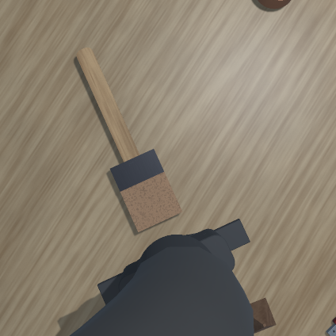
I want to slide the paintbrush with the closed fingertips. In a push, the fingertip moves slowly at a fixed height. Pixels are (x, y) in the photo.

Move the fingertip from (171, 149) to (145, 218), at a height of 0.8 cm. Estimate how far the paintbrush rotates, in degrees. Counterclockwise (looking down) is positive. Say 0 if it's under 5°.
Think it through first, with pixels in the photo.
In the photo, it goes mostly down.
The center of mass is at (130, 154).
The push's line passes right of the center of mass.
Pushing down, right of the center of mass, turns it clockwise.
Answer: -19
